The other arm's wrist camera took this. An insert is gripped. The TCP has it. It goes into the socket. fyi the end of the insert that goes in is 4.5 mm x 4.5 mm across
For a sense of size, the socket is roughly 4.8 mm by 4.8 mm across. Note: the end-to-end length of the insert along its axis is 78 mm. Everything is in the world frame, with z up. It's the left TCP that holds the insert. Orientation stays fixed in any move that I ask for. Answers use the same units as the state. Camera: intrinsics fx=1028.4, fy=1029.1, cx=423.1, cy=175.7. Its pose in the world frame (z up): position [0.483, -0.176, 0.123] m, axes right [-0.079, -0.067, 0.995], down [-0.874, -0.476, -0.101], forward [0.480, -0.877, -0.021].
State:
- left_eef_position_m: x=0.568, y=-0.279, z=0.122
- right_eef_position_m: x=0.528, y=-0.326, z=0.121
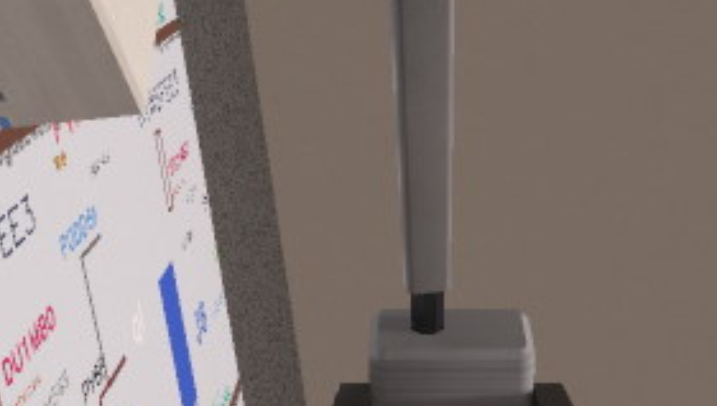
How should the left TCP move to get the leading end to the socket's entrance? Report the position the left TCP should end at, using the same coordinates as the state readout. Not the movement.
x=0.568, y=-0.279, z=0.122

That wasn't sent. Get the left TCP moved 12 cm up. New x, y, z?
x=0.568, y=-0.279, z=0.242
